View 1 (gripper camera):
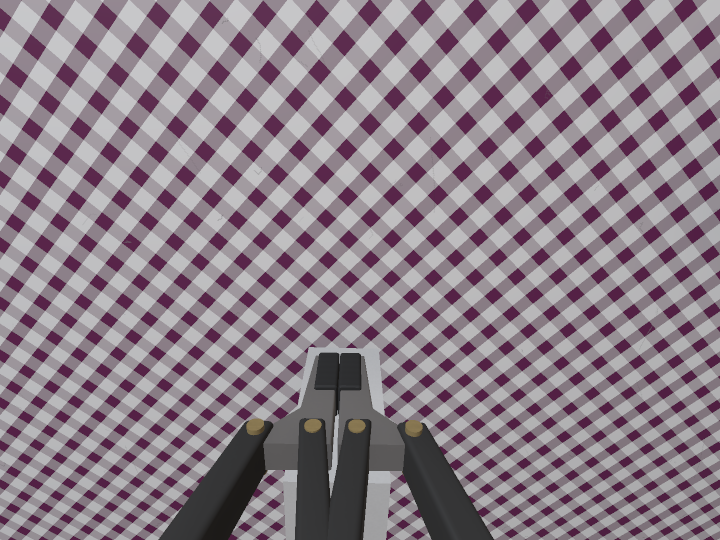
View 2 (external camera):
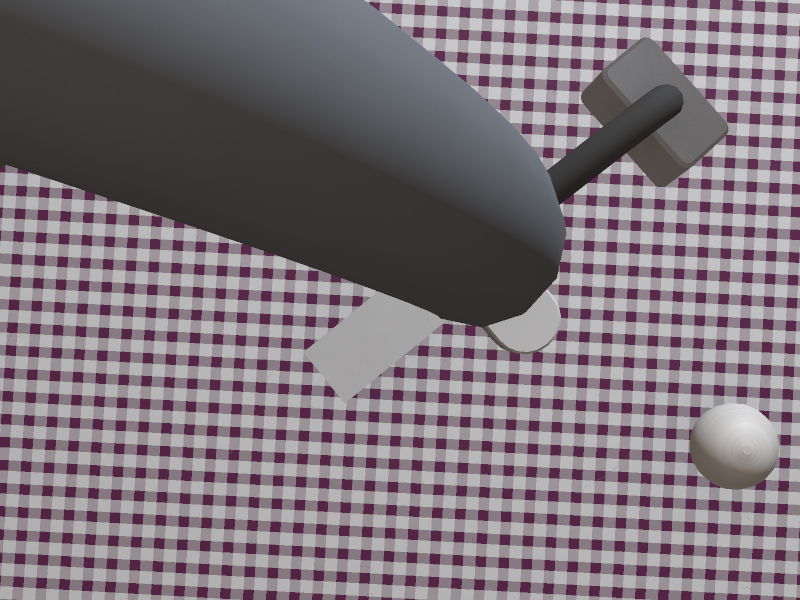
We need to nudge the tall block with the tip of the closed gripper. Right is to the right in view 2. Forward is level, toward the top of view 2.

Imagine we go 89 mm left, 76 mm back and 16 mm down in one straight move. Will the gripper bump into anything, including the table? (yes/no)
yes
